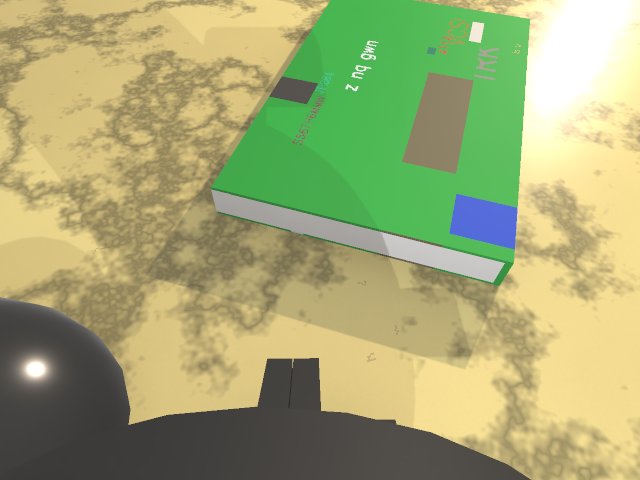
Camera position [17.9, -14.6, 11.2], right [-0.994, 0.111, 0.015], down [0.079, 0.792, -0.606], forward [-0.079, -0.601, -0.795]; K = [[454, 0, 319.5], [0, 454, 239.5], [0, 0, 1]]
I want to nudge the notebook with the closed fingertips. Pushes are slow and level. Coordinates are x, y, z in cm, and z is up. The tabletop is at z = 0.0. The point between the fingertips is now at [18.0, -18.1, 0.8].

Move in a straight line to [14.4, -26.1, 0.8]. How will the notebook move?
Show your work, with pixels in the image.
The push goes from [293, 399] to [381, 152].
In the image, it goes mostly up.
The center of mass is at [398, 100]. Projected to the push's height, it's at [399, 96].
The push's line passes through the center of mass.
Pushing up, through the center of mass, slides it with almost no turn.
Answer: It slides along with almost no turn.

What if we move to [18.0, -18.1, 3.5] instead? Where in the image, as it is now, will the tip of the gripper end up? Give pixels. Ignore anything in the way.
[288, 347]
